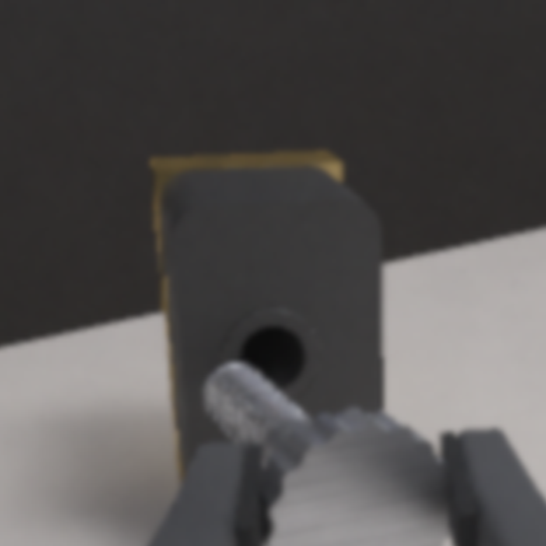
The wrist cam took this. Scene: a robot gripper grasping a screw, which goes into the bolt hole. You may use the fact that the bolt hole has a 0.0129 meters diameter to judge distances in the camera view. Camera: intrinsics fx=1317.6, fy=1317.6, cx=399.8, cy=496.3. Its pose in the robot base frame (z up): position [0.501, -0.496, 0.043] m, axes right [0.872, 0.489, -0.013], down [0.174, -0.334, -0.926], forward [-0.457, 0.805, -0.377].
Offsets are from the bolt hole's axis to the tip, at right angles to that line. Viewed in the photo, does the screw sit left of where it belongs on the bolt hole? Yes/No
Yes
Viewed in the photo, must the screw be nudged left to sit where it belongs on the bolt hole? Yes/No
No
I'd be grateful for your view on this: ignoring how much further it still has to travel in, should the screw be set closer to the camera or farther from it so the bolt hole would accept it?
closer
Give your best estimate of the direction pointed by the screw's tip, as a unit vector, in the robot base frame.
[-0.79, 0.61, -0.01]
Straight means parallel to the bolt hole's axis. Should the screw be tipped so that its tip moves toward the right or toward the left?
Its tip should move toward the right.
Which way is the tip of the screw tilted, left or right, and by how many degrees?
Left, 10 degrees
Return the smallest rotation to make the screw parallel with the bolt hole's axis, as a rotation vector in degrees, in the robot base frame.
[0, 0, -10]
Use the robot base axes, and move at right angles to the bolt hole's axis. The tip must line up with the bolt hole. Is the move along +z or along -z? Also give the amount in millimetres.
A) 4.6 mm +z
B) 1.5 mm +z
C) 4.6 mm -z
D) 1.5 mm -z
A
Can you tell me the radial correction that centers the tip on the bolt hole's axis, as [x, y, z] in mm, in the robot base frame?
[6.2, 5.6, 4.6]
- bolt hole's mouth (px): x=272, y=358
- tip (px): x=233, y=394
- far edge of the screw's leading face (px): x=244, y=420
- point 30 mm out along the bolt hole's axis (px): x=295, y=406
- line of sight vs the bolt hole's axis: 17°
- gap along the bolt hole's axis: 6.1 mm
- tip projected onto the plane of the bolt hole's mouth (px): x=230, y=384
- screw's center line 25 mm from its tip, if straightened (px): x=248, y=437
